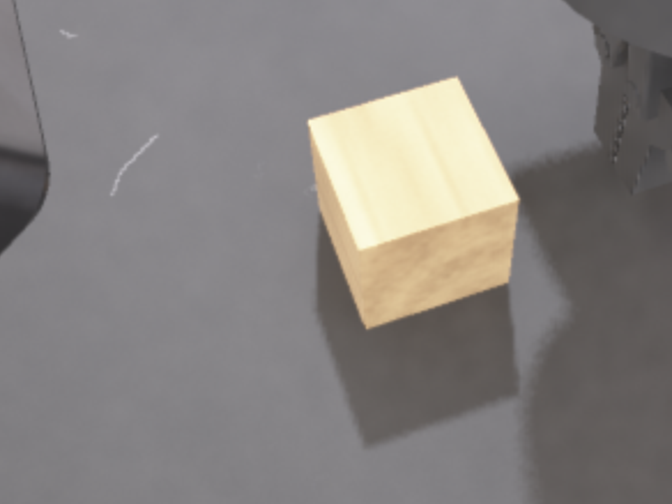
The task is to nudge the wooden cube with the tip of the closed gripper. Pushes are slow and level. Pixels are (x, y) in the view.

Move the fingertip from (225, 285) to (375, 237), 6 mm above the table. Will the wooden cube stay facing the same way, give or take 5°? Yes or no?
Yes
